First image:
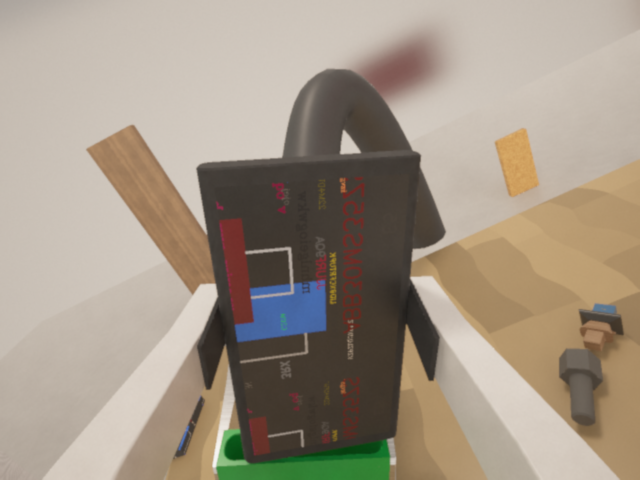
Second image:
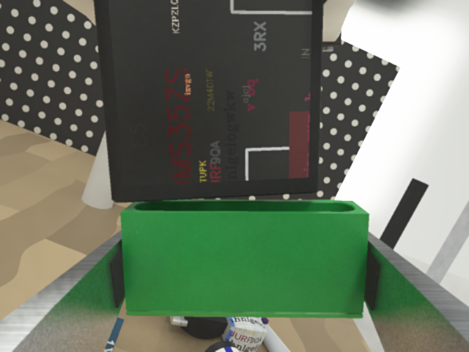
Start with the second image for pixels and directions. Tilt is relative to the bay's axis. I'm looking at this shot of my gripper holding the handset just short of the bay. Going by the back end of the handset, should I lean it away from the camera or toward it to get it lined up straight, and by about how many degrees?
Away from the camera, 1.7°
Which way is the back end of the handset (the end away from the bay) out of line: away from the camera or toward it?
Toward it
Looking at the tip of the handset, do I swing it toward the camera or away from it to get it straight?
Toward
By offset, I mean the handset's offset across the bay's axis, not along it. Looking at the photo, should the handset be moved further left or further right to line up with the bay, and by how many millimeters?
Further right, 8 mm
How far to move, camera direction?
2 mm toward the camera.
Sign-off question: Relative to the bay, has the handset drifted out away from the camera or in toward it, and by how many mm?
Out away from the camera, 2 mm
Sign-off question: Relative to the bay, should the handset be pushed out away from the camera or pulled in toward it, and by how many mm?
In toward the camera, 2 mm
